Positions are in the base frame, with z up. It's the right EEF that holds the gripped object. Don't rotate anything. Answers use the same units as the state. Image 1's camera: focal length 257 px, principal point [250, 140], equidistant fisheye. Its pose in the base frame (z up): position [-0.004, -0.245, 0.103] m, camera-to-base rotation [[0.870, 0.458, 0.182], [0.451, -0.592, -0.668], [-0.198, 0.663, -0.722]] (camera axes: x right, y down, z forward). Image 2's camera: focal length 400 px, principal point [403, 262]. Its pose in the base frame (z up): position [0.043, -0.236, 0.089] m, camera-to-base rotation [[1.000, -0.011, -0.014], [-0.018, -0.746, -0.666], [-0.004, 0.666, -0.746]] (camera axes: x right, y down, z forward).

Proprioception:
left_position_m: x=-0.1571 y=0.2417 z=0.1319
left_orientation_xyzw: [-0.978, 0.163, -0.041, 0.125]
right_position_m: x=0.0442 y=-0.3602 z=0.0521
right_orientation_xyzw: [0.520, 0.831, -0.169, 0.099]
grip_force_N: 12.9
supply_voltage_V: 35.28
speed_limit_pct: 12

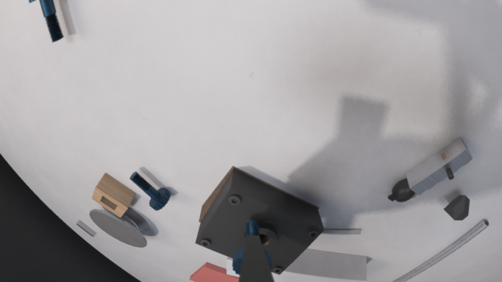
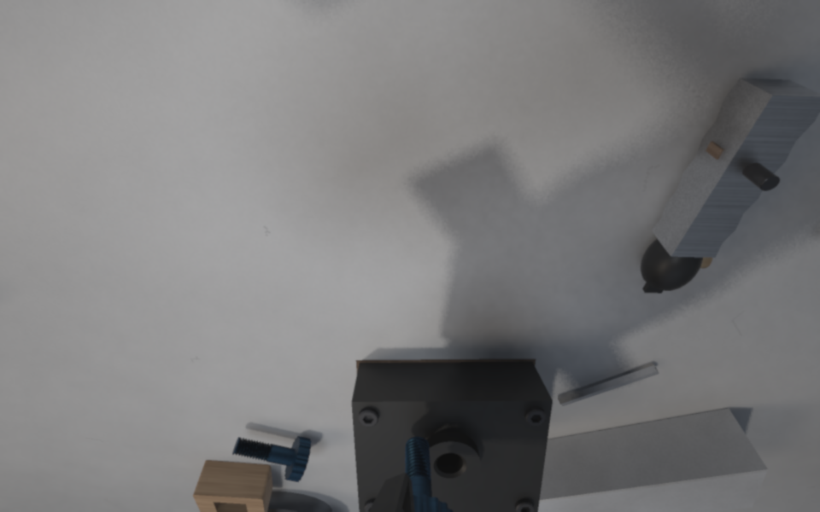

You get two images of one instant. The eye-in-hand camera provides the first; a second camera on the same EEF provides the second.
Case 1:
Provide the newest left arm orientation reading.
[-0.978, 0.163, -0.041, 0.125]
